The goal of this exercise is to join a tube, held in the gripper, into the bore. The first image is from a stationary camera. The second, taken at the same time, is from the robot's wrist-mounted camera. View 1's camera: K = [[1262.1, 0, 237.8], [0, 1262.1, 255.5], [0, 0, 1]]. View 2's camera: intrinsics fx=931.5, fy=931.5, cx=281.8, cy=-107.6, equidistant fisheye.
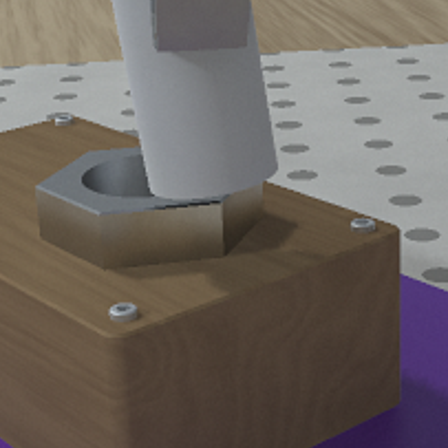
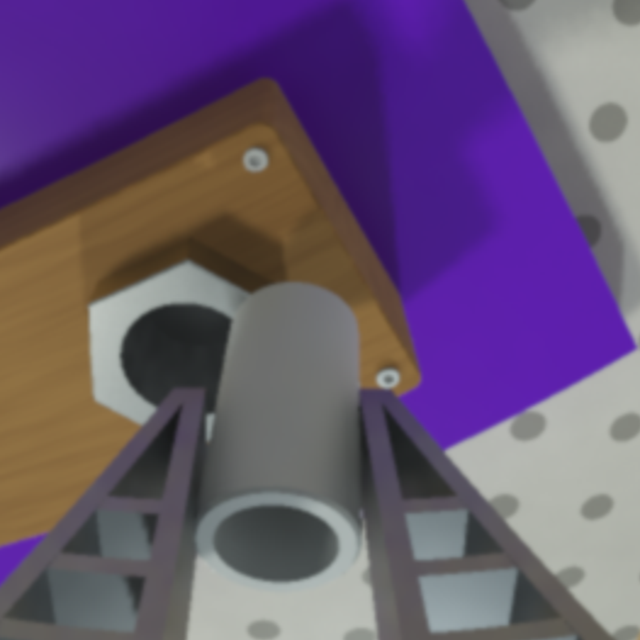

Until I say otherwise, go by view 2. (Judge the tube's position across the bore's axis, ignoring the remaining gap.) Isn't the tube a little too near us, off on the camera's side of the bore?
Yes
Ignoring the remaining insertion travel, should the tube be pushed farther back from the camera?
Yes.
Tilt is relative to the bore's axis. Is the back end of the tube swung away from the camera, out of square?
Yes
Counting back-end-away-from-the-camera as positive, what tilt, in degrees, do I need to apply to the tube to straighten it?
-7 degrees
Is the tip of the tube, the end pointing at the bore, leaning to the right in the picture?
Yes
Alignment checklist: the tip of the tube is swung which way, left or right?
right
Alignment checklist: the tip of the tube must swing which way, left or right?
left
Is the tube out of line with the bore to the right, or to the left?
right
